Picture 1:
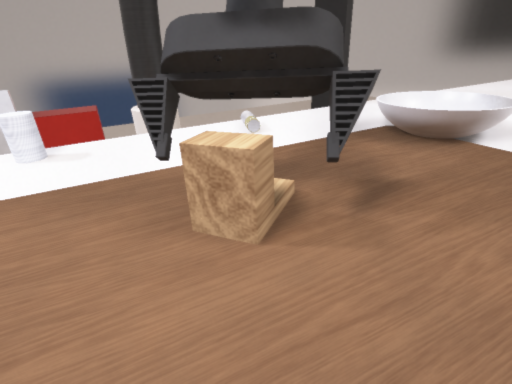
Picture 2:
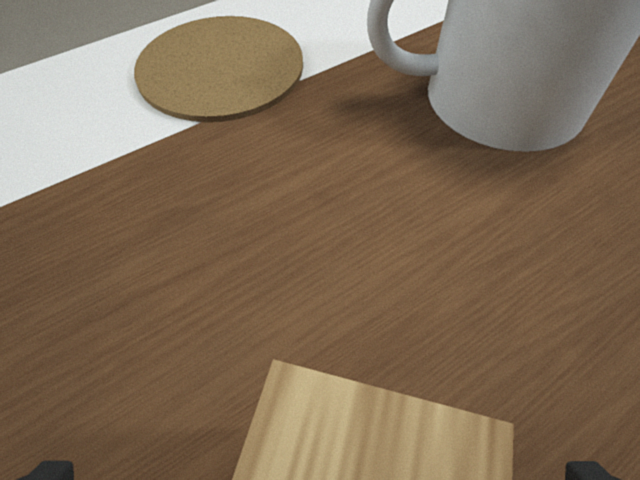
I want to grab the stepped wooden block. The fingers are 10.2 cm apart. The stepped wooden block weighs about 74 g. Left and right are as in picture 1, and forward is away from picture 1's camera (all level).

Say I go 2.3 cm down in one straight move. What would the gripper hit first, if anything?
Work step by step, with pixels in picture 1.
Path of the gripper's tip: (244, 159) to (246, 192)
Height above the table: 5.0 cm to 2.7 cm
Nothing is in the way.
Answer: Nothing
